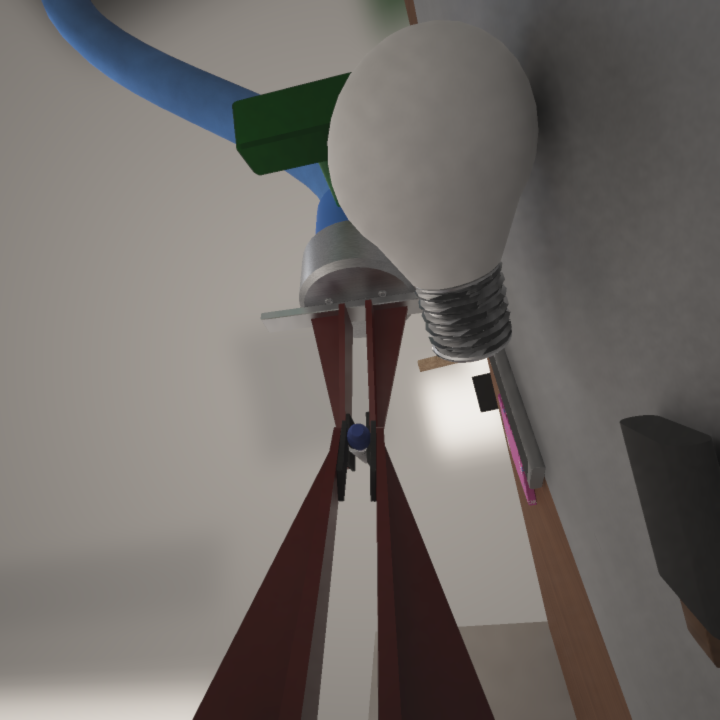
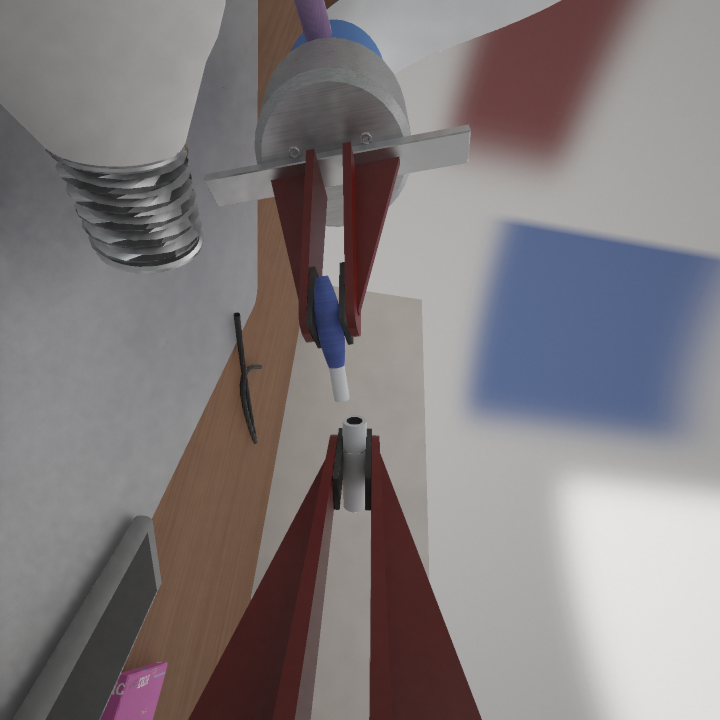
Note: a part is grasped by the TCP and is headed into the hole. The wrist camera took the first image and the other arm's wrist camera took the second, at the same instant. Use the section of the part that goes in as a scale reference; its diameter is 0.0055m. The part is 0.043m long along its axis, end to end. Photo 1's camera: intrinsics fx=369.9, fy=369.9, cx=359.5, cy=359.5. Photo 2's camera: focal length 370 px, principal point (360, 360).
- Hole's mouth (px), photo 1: (354, 442)
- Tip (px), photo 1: (361, 446)
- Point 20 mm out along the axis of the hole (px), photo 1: (344, 433)
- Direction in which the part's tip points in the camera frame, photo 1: [0.04, 0.34, 0.94]
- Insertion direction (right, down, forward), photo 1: [0.19, 0.40, 0.90]
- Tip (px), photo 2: (342, 399)
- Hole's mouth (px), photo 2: (354, 420)
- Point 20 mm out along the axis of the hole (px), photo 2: (354, 367)
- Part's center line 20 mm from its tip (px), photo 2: (333, 345)
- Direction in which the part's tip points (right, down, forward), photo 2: [0.14, 0.96, 0.25]
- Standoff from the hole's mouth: 7 mm
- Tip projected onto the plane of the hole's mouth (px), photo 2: (342, 416)
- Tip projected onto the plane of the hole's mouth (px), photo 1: (364, 448)

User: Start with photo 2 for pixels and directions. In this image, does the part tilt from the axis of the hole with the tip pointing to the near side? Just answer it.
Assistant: Yes

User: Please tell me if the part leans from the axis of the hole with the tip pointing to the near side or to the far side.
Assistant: Near side

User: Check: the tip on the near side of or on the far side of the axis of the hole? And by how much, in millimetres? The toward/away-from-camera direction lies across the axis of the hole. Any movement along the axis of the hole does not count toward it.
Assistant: 3 mm to the far side

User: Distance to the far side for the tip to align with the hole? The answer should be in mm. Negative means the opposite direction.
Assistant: -3

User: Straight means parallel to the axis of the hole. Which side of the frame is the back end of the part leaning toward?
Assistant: Left

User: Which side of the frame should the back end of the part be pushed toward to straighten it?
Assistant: Right
